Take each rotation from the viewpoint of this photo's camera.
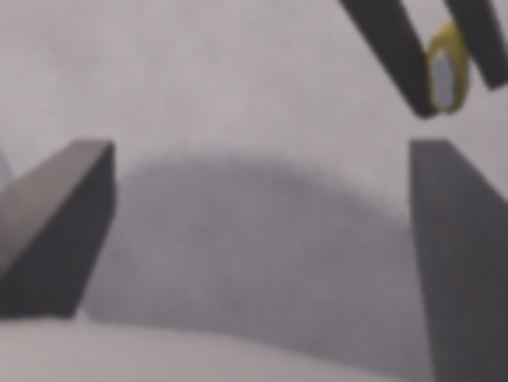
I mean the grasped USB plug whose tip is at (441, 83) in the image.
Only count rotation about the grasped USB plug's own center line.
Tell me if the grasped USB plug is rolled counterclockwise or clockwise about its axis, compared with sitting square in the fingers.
clockwise

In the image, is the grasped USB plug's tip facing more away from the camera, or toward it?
toward

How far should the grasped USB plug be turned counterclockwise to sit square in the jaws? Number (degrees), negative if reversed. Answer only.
21.8
